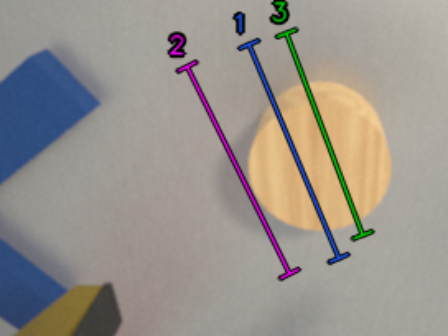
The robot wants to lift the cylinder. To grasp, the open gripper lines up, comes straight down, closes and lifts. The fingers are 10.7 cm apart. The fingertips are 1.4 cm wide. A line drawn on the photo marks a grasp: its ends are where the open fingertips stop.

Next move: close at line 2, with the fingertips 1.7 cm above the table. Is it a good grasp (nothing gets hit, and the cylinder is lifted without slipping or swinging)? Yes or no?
No
